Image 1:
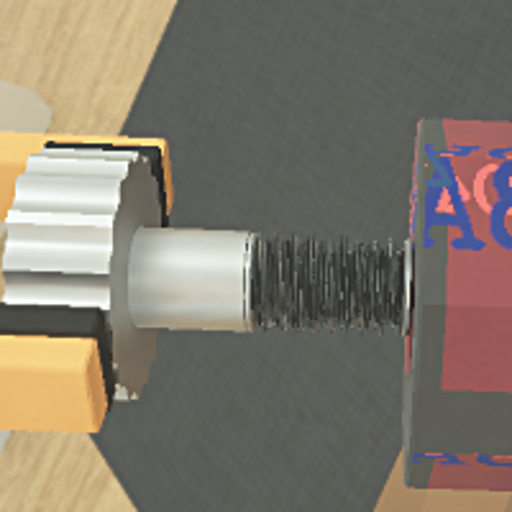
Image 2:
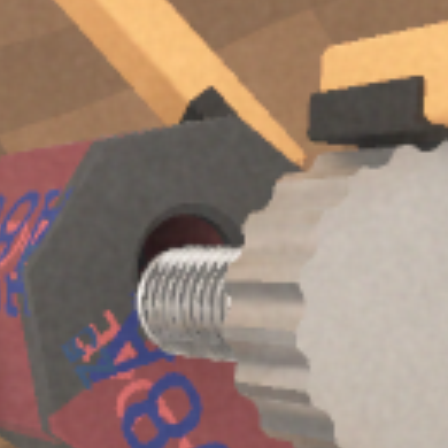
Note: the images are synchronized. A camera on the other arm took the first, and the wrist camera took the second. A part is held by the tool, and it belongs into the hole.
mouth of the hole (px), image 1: (411, 314)
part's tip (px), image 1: (411, 288)
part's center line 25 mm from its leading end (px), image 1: (250, 281)
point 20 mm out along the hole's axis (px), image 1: (281, 309)
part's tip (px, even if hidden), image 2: (181, 300)
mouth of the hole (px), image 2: (193, 272)
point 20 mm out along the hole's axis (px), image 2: (269, 273)
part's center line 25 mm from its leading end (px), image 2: (277, 306)
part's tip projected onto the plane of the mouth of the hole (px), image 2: (180, 300)
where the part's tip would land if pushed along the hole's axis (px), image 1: (412, 288)
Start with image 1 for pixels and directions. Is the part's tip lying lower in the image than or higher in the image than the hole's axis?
higher
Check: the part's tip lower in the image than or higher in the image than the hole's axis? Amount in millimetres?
higher, 4 mm
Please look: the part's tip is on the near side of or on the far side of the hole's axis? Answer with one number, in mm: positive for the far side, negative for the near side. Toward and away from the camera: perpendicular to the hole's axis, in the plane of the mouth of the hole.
+2
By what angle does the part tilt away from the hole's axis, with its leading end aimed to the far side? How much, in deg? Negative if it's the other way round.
0
